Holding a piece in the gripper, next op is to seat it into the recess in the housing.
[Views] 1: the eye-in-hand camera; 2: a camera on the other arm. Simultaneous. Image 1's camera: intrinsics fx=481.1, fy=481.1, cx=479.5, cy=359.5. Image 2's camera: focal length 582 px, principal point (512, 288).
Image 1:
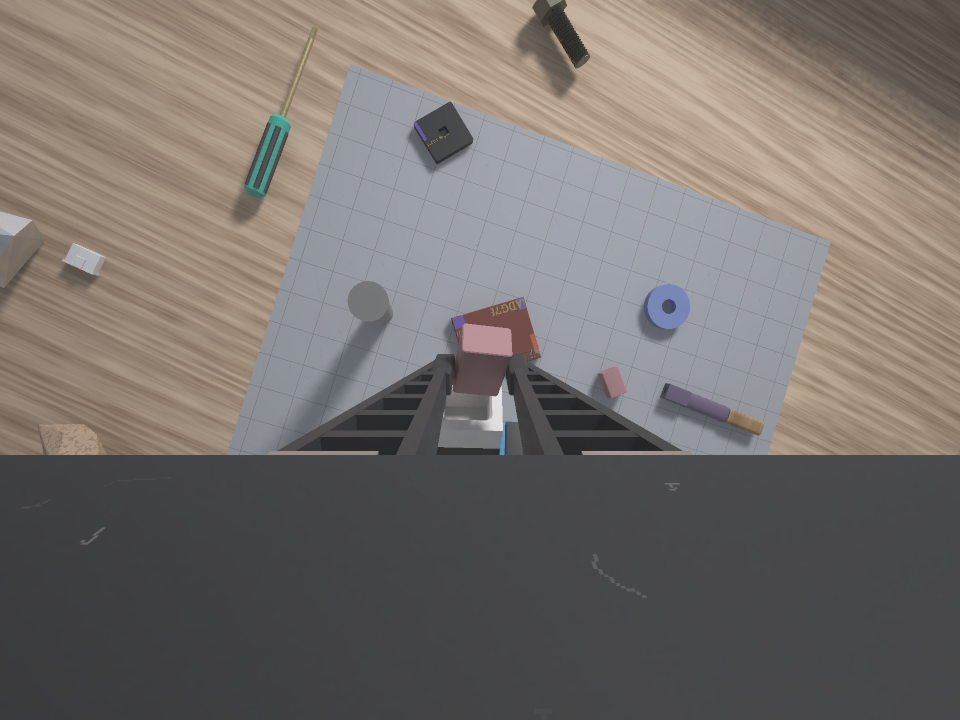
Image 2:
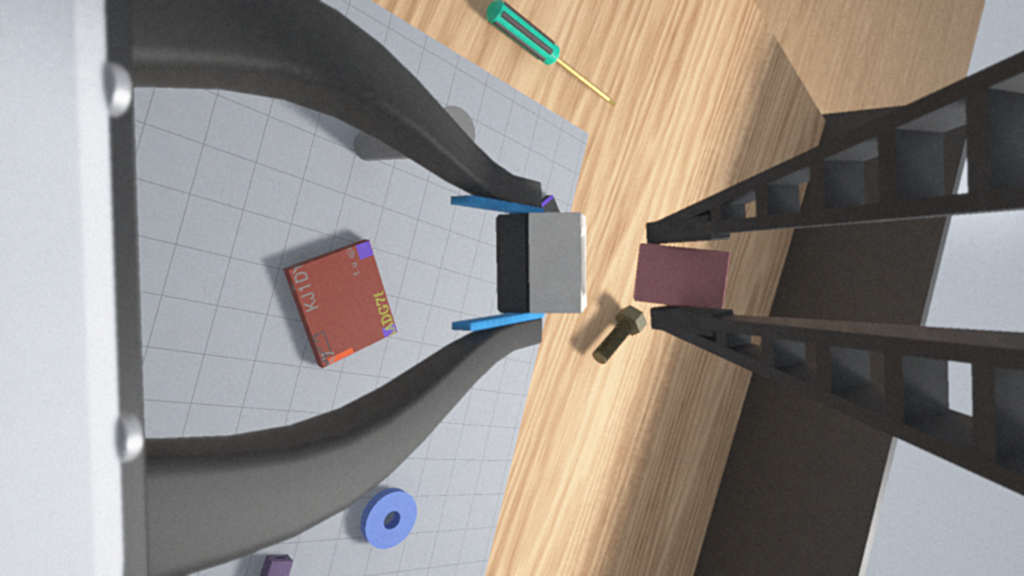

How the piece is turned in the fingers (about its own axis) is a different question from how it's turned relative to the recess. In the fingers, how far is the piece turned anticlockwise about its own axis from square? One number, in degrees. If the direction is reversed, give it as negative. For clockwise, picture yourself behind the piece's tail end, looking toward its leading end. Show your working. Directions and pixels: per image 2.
Across its leading end, its midline runs from (633, 299) to (640, 242)
Square in the fingers, that would run from (633, 299) to (640, 242)
So it's rolled about 0°
Answer: 0

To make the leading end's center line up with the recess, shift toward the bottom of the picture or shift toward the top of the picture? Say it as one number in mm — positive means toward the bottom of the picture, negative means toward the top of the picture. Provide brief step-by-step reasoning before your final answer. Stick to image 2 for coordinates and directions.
Leading end at (636, 271), recess at (583, 262)
Gap along the axis ≈ 15.3 mm
Pushed straight in, it lands at (583, 271)
Its miss has a component of 9.7 px toward the bottom of the picture
Scale that way ≈ 3.4 px/mm
Offset = 9.7 / 3.4 = 2.9 mm
Answer: -2.9

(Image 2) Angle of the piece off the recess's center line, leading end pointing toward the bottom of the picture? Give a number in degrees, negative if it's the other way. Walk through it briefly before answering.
Leading end at (636, 271)
20 mm back along its center line: (708, 279)
If it were straight, that would be at (708, 270)
The difference has a component of 8.4 px toward the bottom of the picture
At about 3.52 px/mm, that's 8.4 / 3.52 = 2.4 mm
Its tail end leans asin(2.4 / 20) = 7° that way, so its leading end points toward the top of the picture
Answer: -7

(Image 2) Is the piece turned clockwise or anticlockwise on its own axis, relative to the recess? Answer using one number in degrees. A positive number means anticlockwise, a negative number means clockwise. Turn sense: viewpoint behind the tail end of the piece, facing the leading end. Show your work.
Across its leading end, its midline runs from (633, 299) to (640, 242)
Matched to the recess, that would run from (633, 299) to (640, 242)
So it's rolled about 0°
Answer: 0

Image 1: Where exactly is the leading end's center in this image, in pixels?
(475, 381)

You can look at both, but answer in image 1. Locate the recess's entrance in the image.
(466, 403)

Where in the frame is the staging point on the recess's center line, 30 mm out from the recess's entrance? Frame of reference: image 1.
(469, 356)

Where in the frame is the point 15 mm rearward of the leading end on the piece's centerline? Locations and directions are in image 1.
(482, 356)

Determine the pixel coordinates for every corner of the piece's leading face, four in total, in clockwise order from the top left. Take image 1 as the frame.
(453, 365), (497, 369), (498, 397), (452, 392)

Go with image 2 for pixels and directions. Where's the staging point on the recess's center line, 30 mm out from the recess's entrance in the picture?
(689, 260)

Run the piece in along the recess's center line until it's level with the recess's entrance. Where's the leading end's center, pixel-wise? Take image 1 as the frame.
(473, 403)
